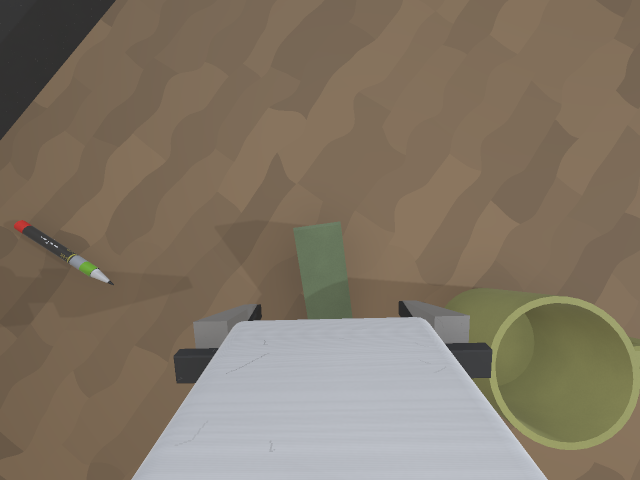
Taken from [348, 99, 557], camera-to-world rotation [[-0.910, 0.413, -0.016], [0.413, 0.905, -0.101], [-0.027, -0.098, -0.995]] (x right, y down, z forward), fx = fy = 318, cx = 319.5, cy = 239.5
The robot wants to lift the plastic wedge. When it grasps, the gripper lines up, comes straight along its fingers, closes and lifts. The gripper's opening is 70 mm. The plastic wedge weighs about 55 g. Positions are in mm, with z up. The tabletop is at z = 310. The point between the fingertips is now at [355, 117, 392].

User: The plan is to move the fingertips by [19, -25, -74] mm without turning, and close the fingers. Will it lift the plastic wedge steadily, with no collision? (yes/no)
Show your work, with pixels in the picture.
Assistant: Open fingertips: [246, 278] and [339, 276]
Their height above the table: 7 mm
Way in: a finger hits the plastic wedge at [341, 277].
Answer: no
